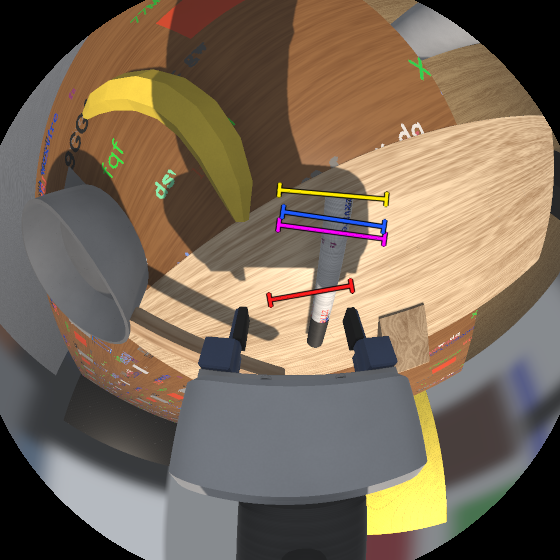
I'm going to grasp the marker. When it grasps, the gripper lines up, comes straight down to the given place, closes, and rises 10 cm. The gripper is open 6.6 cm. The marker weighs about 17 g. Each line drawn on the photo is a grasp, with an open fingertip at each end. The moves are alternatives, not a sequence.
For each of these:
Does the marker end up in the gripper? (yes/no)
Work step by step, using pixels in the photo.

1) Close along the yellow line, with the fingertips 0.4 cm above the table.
Open fingertips: (279, 189) and (386, 199)
Way in: clear.
The fingers overlap it by 1.2 cm from their tips.
Width at the pads: 1.5 cm
Once gripped, the pads press on it head-on.
Weight: about 17 g
Center of mass: (325, 289), 6.9 cm horizontally from the middle of where it's gripped
The pads can hold that.
Answer: yes

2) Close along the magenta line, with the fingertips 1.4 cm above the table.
Open fingertips: (278, 224) and (384, 239)
Way in: clear.
The fingers overlap it by 0.2 cm from their tips.
They meet a corner or a slope.
That's too steep for friction to hold.
Answer: no
